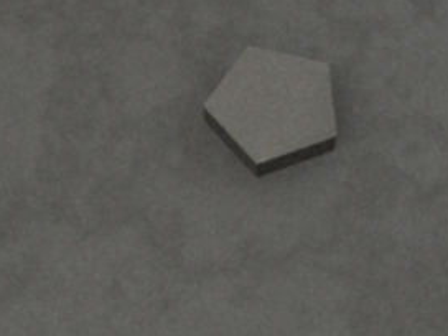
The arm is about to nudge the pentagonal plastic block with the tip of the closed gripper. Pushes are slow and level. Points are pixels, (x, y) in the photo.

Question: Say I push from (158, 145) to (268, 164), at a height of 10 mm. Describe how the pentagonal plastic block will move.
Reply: It slides, and turns counterclockwise by about 25° (seen from above).
